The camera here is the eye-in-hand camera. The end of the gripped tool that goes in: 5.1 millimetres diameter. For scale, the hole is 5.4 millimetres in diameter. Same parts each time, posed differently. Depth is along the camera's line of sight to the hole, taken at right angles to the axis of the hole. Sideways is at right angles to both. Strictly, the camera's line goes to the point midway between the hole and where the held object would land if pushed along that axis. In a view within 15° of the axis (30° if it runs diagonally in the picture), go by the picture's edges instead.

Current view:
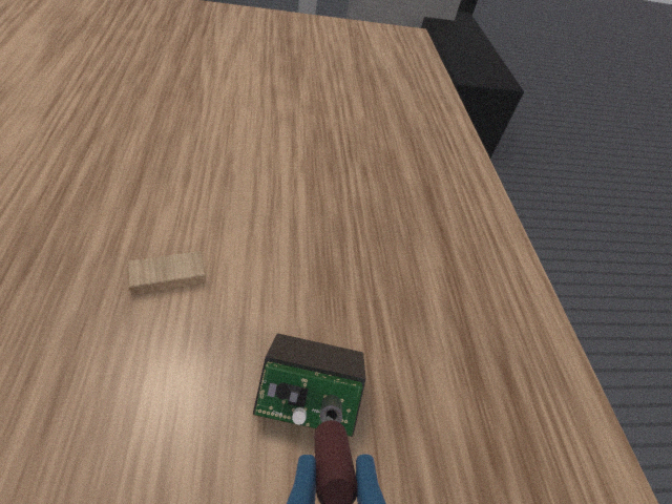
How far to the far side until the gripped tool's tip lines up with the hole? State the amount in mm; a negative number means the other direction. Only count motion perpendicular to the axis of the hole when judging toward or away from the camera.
+0.1
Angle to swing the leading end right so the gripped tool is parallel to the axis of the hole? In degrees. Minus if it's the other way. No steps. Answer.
+4
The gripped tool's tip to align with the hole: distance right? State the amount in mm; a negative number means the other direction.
+1.5
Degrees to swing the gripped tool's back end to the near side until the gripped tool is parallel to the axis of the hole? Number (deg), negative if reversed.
0
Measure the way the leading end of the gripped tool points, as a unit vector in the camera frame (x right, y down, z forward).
[-0.07, -0.01, 1.00]

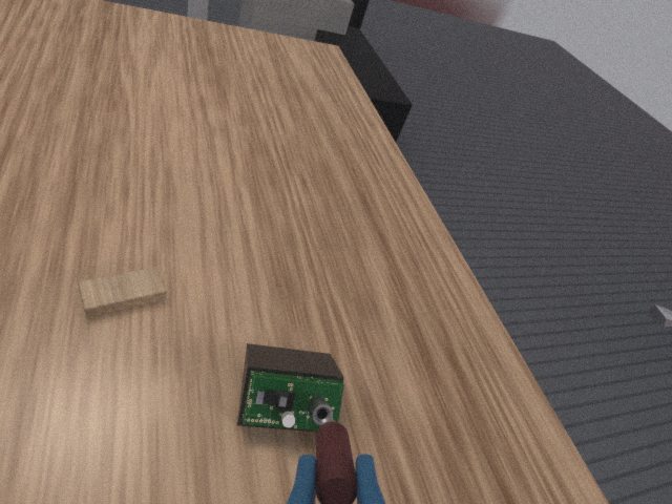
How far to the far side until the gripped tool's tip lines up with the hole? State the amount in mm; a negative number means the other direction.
+2.3
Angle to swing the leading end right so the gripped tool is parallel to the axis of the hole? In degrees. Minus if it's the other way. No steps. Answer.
-10
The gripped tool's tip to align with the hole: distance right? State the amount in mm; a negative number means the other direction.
-2.2
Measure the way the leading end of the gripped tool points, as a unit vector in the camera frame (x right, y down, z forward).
[-0.04, 0.01, 1.00]

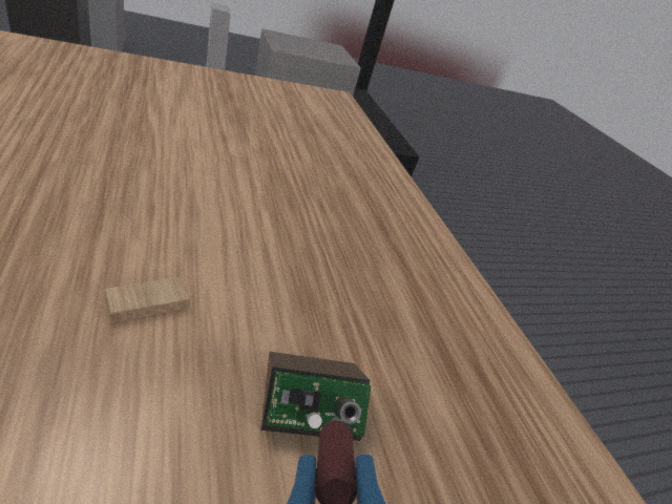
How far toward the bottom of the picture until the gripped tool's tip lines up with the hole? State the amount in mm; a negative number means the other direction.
-0.7
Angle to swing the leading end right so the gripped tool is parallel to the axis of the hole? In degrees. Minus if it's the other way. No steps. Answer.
-12
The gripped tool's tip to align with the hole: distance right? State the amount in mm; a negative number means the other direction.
+8.4
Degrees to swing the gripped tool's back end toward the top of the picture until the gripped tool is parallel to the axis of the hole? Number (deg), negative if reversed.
+9
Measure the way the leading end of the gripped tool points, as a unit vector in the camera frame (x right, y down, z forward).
[0.00, 0.00, 1.00]

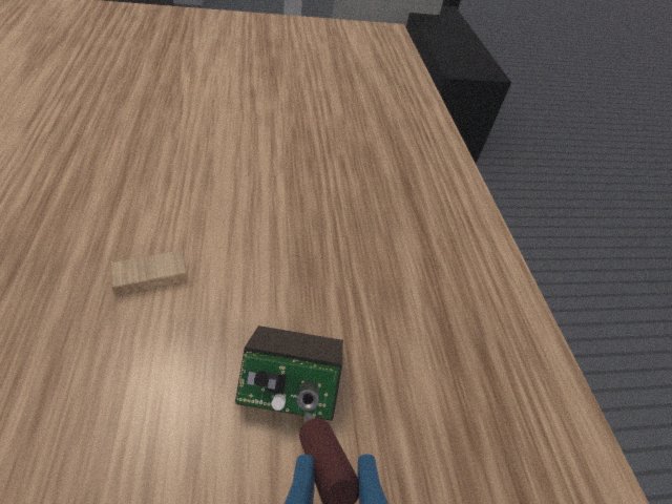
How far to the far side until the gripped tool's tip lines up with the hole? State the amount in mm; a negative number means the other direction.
-2.5
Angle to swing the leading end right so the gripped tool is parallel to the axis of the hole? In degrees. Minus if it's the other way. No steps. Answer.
+15
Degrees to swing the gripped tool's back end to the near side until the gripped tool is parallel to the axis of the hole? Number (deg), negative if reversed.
0
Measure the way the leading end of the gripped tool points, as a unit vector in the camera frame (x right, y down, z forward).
[-0.25, -0.06, 0.97]
